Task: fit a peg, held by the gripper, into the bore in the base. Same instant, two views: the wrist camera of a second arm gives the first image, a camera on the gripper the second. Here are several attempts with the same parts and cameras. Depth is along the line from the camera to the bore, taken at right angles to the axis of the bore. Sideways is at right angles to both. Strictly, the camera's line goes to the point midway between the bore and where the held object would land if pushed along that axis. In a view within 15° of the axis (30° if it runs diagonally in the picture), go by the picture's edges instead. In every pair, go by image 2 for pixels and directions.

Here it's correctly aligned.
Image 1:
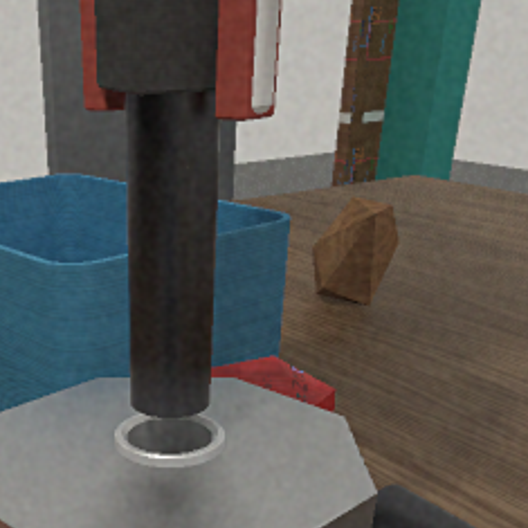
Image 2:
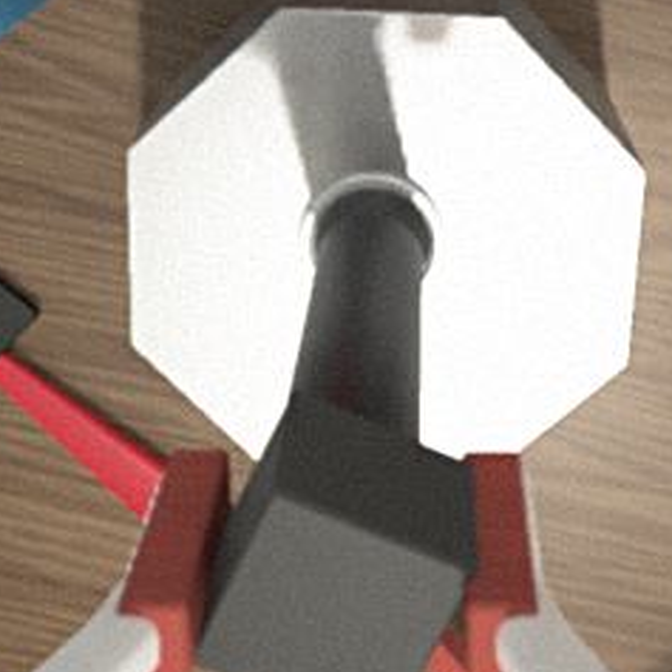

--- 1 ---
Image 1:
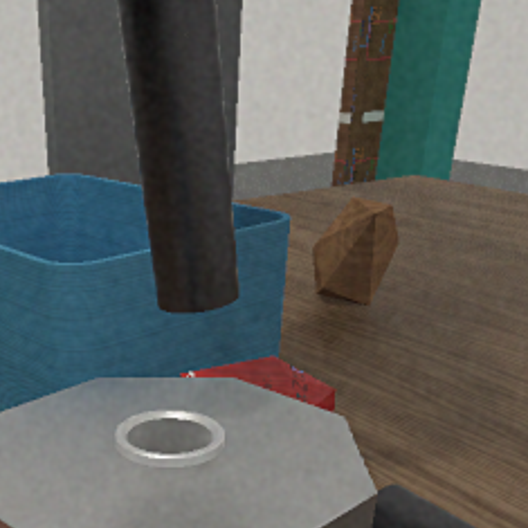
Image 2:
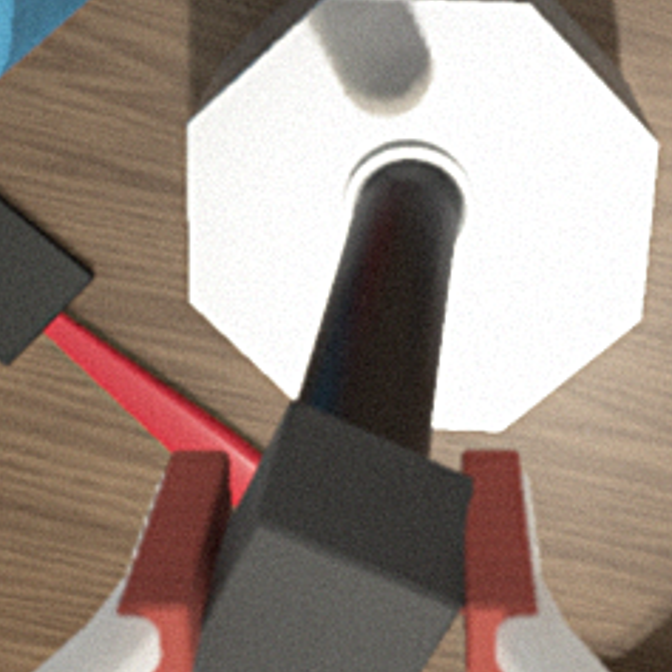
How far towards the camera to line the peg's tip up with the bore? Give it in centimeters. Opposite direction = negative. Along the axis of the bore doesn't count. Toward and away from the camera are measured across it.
-0.9
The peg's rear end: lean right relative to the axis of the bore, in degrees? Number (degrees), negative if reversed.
-5
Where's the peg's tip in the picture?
(403, 228)
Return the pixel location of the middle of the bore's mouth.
(409, 211)

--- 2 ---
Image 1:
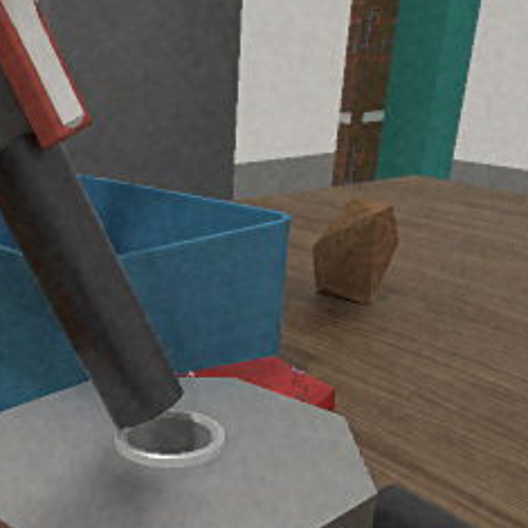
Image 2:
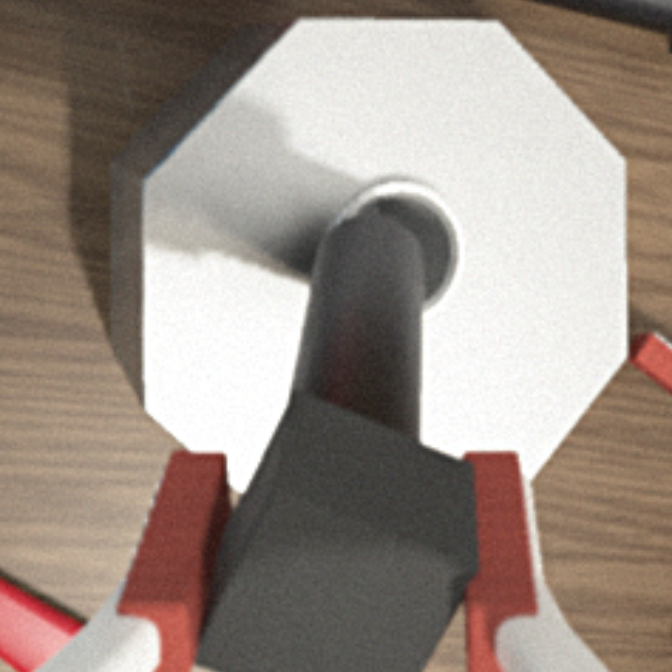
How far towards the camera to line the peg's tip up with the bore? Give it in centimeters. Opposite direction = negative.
-0.5
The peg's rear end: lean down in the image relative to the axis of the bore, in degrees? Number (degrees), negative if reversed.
+23
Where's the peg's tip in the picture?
(370, 265)
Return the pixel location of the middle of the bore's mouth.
(399, 256)

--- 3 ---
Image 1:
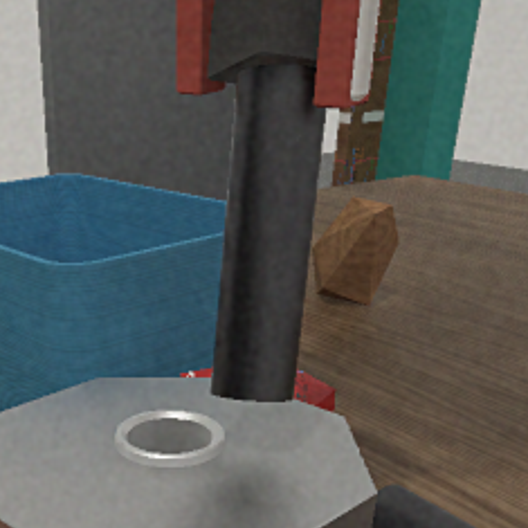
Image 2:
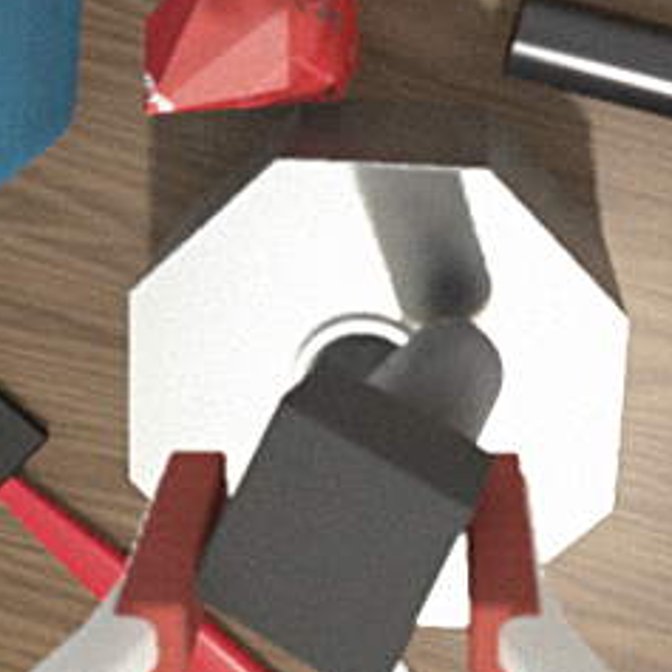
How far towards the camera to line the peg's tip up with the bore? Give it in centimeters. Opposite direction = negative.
-1.0
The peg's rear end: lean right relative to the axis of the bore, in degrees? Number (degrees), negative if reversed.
-9
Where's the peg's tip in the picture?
(452, 372)
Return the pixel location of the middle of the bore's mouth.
(362, 388)

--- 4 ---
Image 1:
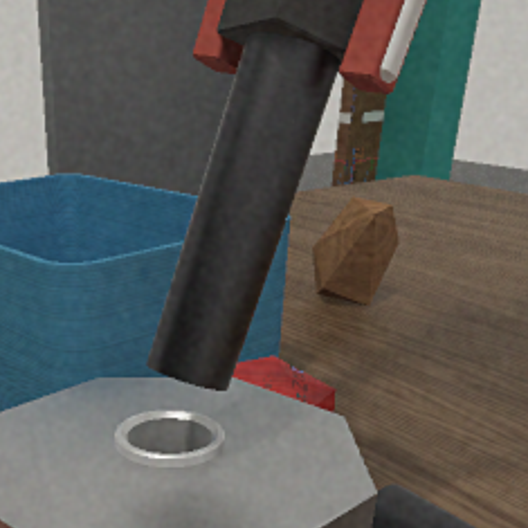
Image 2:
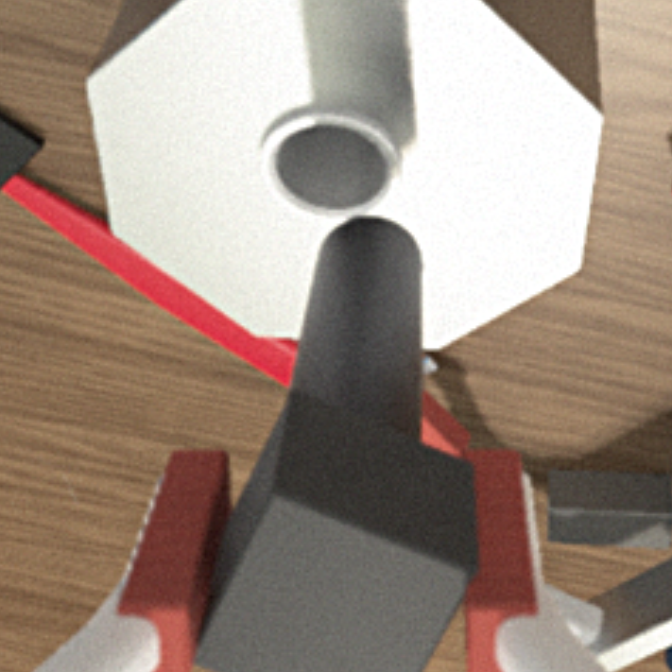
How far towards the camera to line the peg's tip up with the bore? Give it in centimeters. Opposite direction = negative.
+0.3
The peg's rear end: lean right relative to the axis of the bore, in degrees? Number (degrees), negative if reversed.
0
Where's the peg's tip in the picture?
(370, 265)
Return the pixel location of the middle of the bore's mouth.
(330, 172)
